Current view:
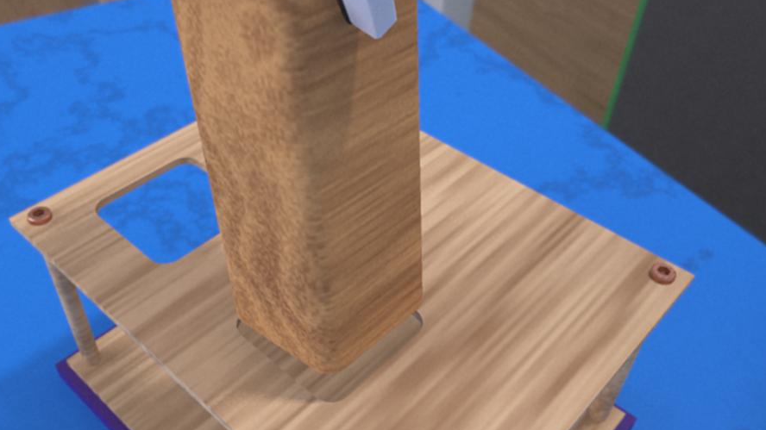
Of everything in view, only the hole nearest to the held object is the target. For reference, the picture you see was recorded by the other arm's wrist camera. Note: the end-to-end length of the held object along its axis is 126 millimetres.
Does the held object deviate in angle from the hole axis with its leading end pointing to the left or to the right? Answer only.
Right
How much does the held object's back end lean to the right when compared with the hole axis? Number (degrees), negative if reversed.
-5
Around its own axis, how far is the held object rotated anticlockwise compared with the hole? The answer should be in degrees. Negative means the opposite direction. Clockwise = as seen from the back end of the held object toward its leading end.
0
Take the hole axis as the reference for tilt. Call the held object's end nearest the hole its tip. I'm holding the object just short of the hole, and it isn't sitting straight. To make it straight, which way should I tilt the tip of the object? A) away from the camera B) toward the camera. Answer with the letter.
A
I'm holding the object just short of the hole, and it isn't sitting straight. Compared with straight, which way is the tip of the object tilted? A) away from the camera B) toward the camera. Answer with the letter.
B
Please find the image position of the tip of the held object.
(329, 305)
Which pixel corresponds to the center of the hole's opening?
(330, 322)
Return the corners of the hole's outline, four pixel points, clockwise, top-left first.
(227, 323), (328, 250), (431, 321), (331, 410)
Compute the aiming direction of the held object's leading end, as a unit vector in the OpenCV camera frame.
[0.08, 0.82, 0.57]
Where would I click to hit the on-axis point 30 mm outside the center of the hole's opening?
(330, 220)
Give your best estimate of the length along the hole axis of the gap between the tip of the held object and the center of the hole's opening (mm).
5.4
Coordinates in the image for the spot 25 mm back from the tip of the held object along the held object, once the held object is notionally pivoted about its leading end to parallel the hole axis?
(329, 218)
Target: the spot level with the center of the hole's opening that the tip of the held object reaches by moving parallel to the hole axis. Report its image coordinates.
(329, 322)
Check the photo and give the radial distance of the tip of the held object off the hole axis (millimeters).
0.1
